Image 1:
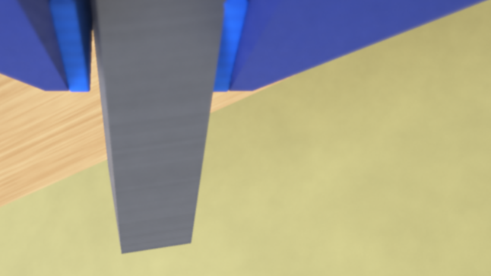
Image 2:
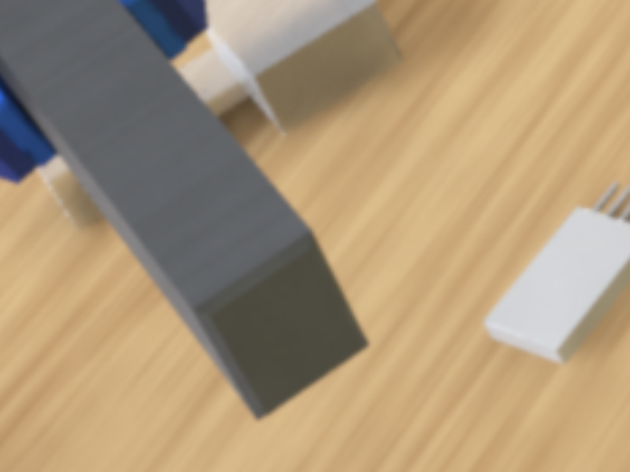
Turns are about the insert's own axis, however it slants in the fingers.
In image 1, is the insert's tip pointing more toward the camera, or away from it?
Away
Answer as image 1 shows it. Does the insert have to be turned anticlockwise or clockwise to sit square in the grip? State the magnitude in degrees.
Clockwise, 9°
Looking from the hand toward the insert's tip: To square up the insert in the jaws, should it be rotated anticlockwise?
No
